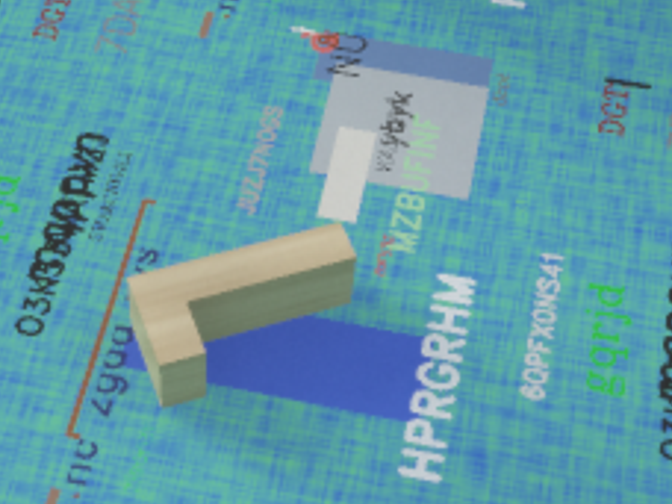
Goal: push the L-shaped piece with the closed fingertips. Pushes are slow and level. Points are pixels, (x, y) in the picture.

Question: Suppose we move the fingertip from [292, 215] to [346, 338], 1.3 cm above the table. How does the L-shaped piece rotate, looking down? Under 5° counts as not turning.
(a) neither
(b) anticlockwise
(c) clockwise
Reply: c

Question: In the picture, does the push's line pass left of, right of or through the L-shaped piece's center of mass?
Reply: Right of it

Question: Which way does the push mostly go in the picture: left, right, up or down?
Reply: down
